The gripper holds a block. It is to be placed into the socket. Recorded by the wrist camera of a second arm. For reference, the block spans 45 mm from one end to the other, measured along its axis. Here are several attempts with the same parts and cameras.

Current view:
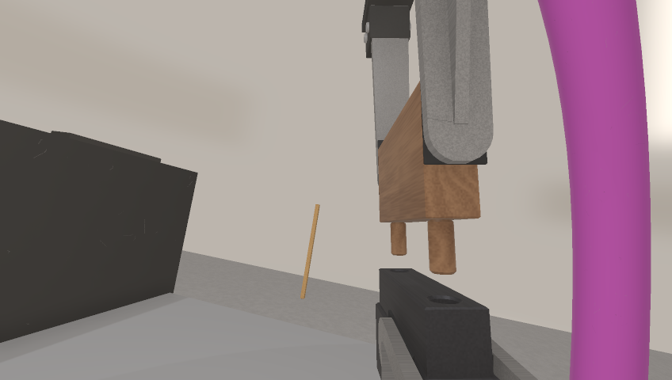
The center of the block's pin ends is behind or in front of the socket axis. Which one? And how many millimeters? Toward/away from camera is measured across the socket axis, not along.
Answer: 0 mm
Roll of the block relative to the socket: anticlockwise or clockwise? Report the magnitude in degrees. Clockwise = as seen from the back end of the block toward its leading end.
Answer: 0°
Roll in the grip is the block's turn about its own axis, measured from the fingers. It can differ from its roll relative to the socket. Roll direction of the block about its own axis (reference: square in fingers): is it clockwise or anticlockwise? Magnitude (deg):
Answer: 0°
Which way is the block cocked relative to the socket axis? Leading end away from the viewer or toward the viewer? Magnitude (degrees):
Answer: 0°
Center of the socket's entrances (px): (416, 281)
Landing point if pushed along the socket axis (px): (416, 281)

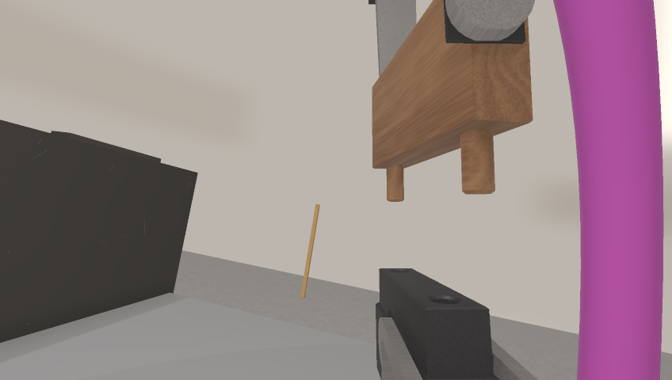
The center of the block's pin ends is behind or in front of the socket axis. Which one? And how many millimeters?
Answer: In front, 13 mm
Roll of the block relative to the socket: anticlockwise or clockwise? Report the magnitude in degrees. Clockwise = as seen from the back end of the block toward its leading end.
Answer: Anticlockwise, 9°
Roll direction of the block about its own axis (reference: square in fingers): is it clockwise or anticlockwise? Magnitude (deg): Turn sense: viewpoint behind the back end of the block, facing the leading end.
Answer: Anticlockwise, 9°
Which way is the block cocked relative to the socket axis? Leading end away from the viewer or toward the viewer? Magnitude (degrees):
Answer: Away, 3°
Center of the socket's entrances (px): (416, 281)
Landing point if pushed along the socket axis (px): (429, 290)

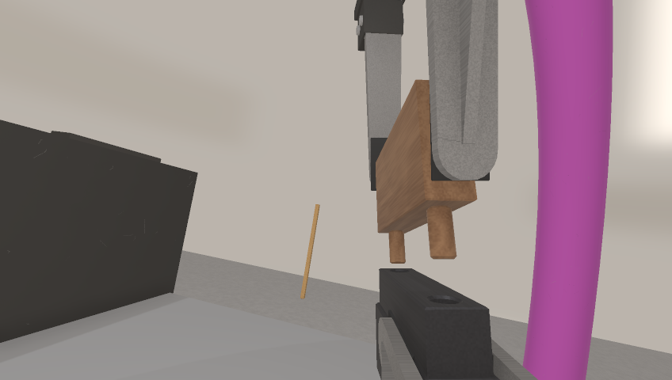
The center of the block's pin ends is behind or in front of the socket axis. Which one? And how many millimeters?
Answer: 0 mm
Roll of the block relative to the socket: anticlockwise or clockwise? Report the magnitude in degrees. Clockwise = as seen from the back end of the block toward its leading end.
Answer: Anticlockwise, 1°
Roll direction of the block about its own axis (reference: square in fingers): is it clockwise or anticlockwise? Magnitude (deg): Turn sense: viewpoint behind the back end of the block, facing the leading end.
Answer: Clockwise, 3°
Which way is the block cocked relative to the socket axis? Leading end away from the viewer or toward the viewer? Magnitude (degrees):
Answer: Toward, 8°
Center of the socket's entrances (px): (416, 281)
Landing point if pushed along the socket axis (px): (416, 281)

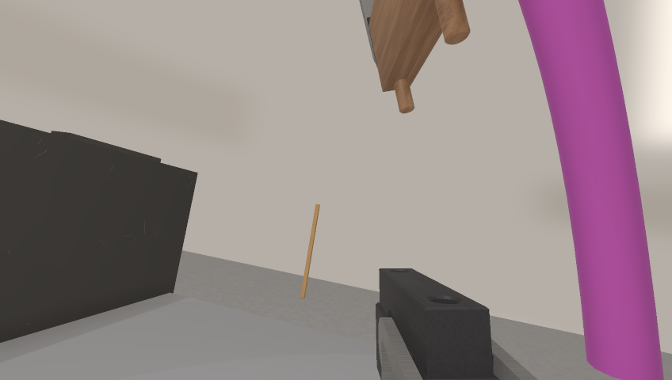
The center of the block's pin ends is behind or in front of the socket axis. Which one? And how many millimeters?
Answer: In front, 3 mm
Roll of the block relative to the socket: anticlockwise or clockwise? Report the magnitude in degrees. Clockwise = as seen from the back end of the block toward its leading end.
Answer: Anticlockwise, 1°
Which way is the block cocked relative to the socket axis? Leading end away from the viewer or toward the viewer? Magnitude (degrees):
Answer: Away, 3°
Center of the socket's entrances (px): (416, 281)
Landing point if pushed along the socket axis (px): (435, 284)

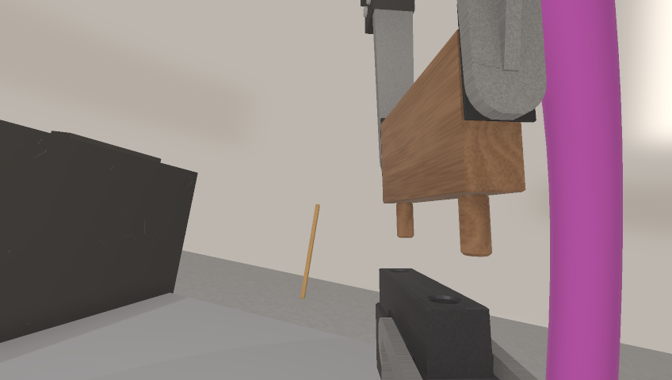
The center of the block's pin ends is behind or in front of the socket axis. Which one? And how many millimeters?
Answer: In front, 8 mm
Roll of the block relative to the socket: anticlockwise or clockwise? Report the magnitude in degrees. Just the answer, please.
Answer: Anticlockwise, 4°
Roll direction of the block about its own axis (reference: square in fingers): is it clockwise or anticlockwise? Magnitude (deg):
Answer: 0°
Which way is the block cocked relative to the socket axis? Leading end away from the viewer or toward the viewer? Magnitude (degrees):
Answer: Away, 3°
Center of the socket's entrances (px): (416, 281)
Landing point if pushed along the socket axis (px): (433, 287)

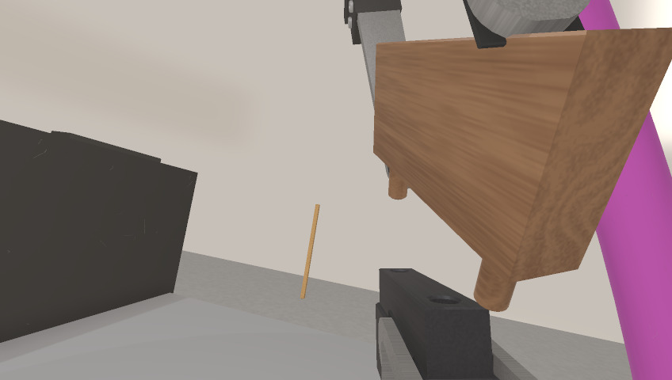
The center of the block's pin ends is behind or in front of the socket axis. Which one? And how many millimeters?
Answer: In front, 17 mm
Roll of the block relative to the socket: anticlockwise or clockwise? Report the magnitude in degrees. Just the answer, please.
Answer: Anticlockwise, 11°
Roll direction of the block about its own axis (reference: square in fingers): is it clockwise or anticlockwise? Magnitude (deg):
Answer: Anticlockwise, 10°
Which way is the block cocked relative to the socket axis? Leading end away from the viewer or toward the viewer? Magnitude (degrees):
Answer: Away, 33°
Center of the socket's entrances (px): (416, 281)
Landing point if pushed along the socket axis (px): (434, 294)

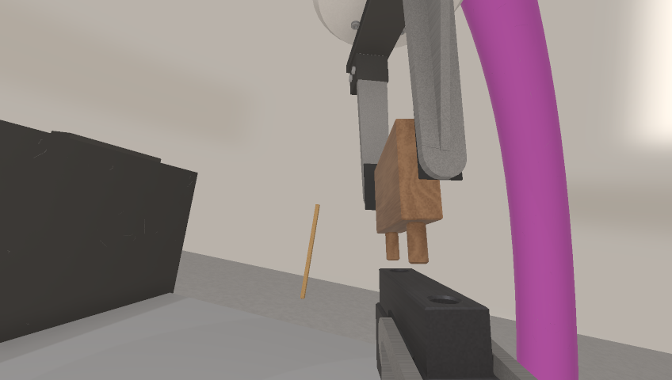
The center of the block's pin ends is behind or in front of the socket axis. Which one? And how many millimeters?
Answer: Behind, 20 mm
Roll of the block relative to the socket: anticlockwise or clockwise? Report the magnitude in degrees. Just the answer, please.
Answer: Clockwise, 2°
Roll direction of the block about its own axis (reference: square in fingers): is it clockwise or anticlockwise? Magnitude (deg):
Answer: Clockwise, 10°
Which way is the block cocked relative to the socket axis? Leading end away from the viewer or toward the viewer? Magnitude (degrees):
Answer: Toward, 5°
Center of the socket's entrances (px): (416, 281)
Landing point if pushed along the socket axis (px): (403, 271)

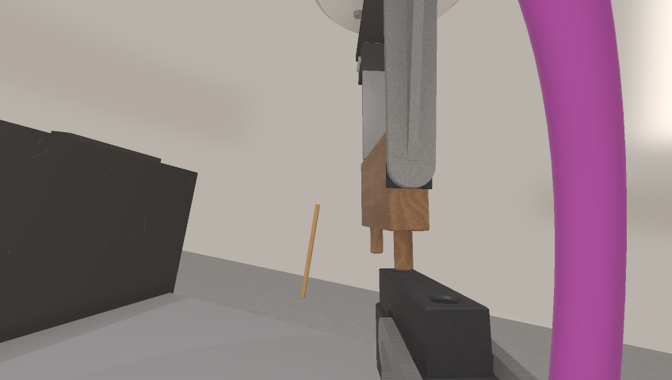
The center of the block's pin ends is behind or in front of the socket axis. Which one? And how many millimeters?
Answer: Behind, 24 mm
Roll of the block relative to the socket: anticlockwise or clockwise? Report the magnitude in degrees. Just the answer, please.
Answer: Anticlockwise, 2°
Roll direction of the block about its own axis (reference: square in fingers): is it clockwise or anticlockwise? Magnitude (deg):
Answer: Anticlockwise, 2°
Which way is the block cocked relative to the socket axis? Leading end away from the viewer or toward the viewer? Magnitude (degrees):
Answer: Away, 2°
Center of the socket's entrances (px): (416, 281)
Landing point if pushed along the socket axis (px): (387, 269)
